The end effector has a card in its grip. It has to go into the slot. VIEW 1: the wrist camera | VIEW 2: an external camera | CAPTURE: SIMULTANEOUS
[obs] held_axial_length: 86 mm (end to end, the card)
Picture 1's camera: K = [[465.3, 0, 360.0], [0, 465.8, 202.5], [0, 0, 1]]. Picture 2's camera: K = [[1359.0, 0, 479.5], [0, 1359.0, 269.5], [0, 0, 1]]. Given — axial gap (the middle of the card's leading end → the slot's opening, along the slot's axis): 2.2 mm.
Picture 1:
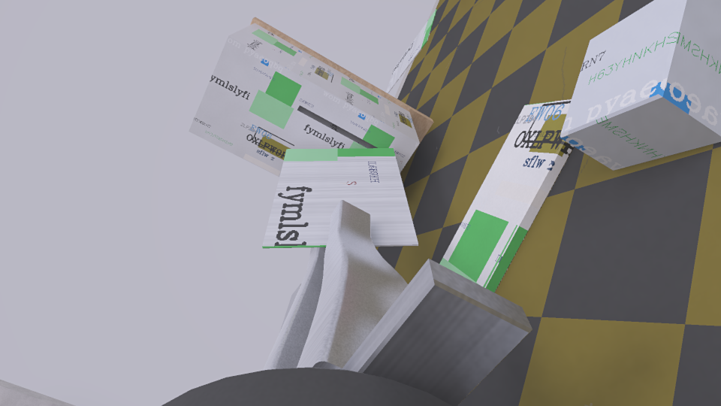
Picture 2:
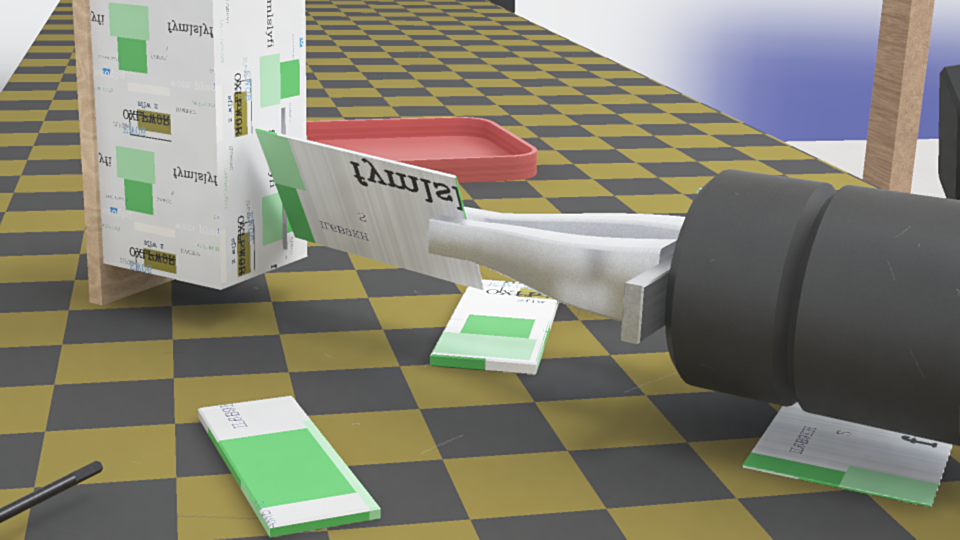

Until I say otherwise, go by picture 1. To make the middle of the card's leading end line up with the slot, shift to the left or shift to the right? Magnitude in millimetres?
3.2 mm right

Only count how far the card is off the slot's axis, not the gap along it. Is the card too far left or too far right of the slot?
left
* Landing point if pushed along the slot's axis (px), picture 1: (340, 147)
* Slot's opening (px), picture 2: (284, 180)

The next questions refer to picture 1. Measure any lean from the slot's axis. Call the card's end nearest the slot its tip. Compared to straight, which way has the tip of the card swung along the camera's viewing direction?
Toward the camera

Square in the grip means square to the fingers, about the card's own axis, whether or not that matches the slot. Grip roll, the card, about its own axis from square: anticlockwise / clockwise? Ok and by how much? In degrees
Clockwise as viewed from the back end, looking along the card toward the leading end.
30° anticlockwise
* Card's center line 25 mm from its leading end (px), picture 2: (329, 198)
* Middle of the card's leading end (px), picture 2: (275, 184)

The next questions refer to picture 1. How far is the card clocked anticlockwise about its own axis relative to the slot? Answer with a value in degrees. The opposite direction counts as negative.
29

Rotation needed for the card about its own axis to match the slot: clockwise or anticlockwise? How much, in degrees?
29° clockwise
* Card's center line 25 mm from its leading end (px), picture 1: (340, 170)
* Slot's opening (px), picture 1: (348, 134)
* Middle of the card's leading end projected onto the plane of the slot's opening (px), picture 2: (271, 183)

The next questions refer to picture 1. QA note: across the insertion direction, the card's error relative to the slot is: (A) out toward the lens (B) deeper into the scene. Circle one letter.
B

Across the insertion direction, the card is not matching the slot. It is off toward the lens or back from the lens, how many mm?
Back from the lens, 7.4 mm.
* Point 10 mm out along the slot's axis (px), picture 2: (305, 183)
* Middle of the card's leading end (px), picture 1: (340, 149)
